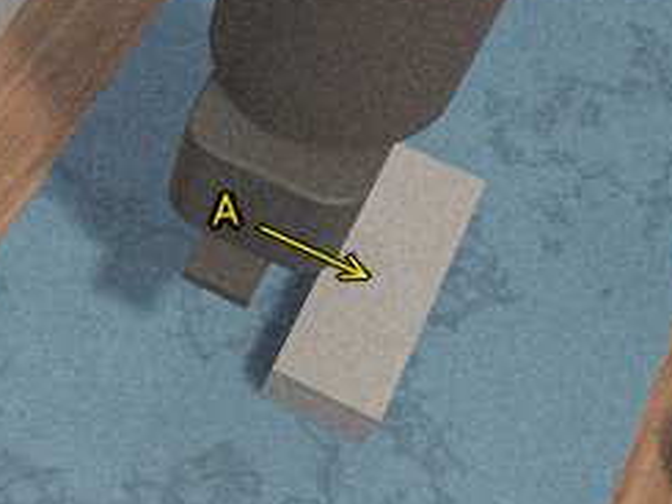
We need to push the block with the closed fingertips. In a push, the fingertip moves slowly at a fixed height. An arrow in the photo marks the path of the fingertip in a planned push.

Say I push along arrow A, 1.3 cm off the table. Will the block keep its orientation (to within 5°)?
Yes
